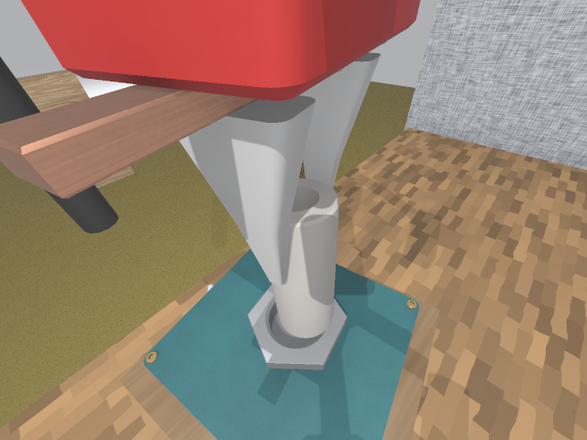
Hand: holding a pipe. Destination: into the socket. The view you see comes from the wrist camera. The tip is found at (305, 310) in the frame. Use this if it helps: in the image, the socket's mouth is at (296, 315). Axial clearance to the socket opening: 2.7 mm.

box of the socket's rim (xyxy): [268, 290, 324, 345]
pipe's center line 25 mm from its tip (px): (303, 288)
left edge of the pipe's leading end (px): (278, 313)
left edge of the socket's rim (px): (268, 317)
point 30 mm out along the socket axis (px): (294, 291)
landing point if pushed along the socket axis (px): (305, 312)
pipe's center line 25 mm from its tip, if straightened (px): (304, 290)

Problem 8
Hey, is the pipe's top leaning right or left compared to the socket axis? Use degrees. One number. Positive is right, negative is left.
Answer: -1

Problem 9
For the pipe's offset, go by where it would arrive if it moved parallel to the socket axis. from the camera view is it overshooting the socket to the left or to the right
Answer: to the right

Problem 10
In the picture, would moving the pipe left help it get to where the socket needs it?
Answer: Yes

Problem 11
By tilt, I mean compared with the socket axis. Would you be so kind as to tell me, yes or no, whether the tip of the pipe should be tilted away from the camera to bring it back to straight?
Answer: Yes

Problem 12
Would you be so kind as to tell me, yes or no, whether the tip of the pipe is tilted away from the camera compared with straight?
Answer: No
